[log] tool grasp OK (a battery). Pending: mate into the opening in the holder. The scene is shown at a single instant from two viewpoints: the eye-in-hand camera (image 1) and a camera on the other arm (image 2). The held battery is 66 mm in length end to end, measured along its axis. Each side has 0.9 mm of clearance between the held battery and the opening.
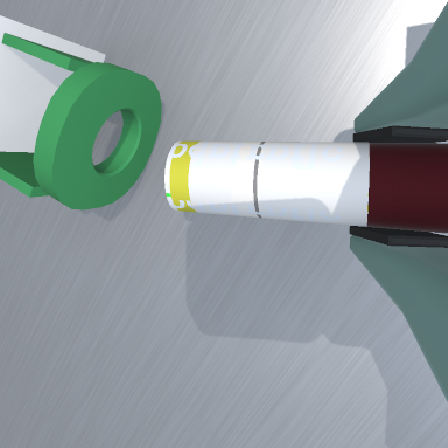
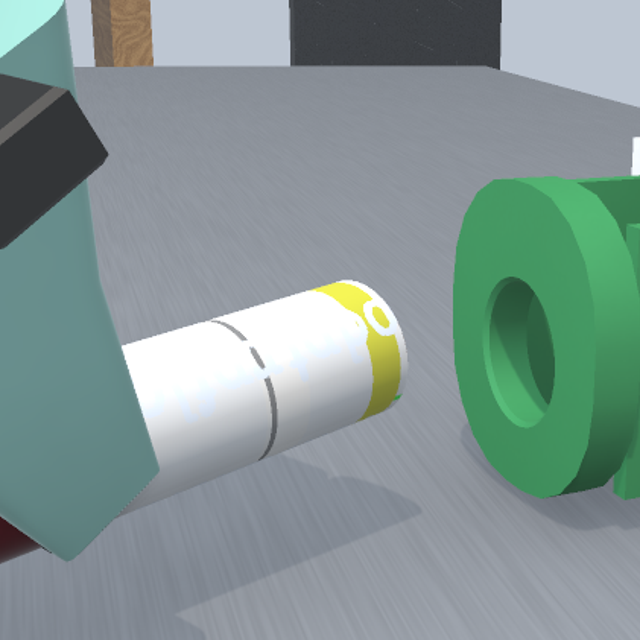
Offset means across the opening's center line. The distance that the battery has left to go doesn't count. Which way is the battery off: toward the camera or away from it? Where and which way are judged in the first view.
Toward the camera, 3.4 mm.
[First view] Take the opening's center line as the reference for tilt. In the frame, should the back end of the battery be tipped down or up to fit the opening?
down
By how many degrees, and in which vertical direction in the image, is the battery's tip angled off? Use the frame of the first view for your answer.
21° down
